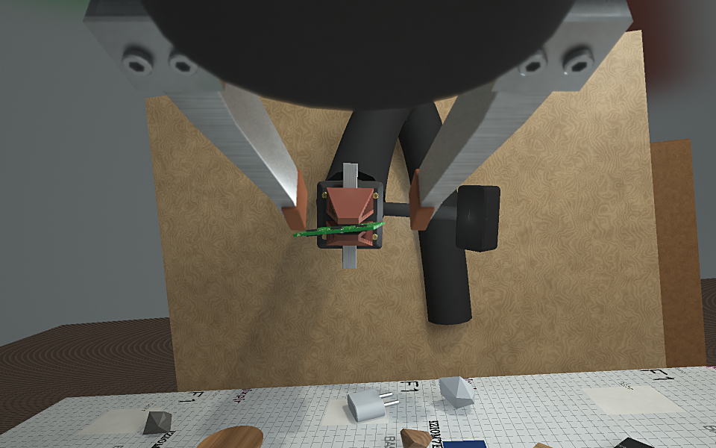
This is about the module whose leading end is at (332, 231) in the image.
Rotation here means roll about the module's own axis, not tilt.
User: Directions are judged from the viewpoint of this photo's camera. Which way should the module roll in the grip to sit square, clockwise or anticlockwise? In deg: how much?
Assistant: Clockwise, 7.0°

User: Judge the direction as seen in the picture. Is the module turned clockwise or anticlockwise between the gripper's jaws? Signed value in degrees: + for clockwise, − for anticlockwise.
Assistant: -7.0

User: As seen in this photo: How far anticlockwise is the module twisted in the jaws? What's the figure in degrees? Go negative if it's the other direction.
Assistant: 7.0
